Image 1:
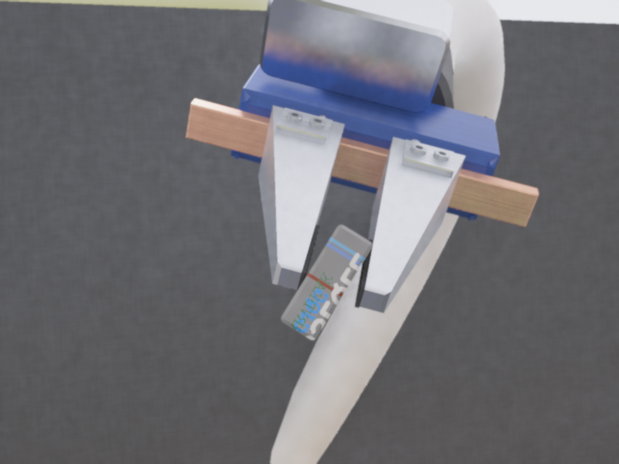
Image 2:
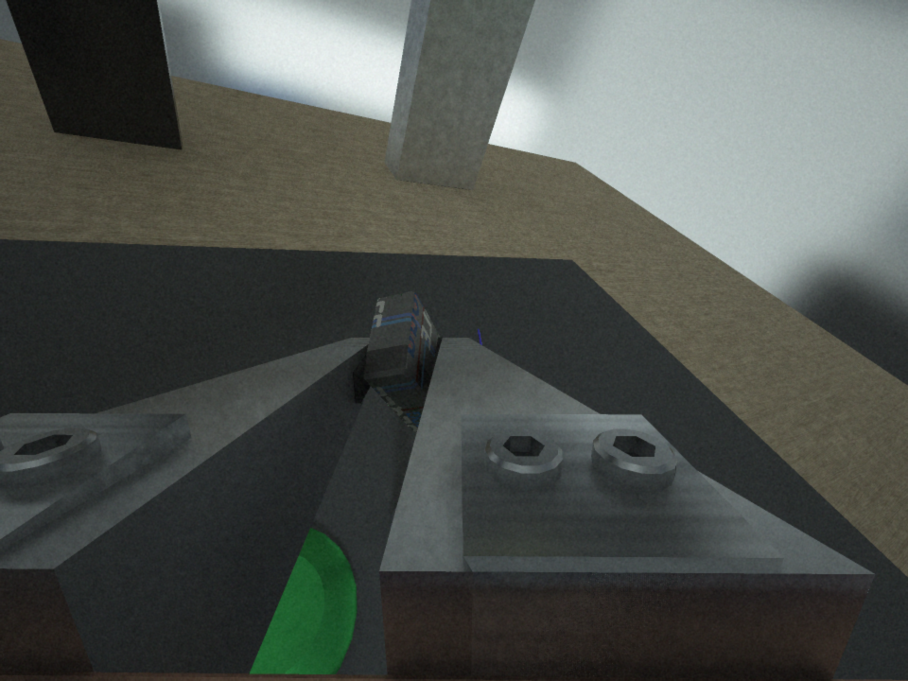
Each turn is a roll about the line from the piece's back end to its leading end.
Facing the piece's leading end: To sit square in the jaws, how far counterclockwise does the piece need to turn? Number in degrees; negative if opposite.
17
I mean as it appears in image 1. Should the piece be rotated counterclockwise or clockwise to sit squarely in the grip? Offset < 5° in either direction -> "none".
counterclockwise
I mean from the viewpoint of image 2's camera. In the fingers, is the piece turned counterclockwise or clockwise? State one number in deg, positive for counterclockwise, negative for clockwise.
17
